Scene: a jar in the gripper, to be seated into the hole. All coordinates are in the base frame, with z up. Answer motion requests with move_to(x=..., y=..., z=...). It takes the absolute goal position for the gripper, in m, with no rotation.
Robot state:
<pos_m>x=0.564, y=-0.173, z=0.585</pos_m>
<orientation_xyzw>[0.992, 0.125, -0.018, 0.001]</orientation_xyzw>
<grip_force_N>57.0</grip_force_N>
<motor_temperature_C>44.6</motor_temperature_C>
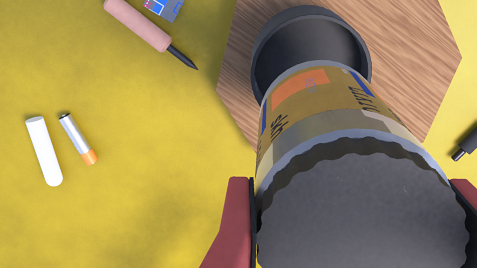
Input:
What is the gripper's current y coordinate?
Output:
-0.173
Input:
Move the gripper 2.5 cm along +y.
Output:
move_to(x=0.564, y=-0.148, z=0.585)
